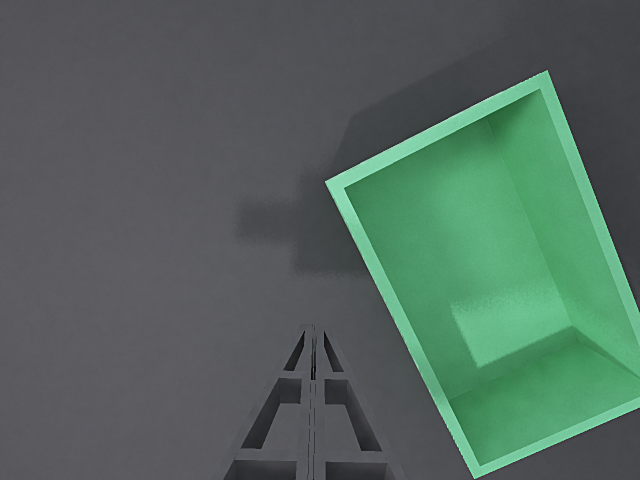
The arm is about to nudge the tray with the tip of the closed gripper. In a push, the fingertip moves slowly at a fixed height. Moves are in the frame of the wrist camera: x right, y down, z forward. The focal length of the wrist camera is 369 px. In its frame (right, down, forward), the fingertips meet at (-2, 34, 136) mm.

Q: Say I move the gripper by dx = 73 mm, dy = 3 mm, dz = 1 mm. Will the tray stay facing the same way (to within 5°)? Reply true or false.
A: false

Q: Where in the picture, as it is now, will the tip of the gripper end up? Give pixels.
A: (510, 338)

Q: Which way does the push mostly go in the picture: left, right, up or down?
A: right

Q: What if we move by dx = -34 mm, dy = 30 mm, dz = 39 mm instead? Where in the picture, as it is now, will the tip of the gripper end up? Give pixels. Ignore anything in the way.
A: (244, 374)

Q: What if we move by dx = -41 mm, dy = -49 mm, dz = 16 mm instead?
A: (215, 201)

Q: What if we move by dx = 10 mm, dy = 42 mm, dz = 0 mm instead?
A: (341, 444)
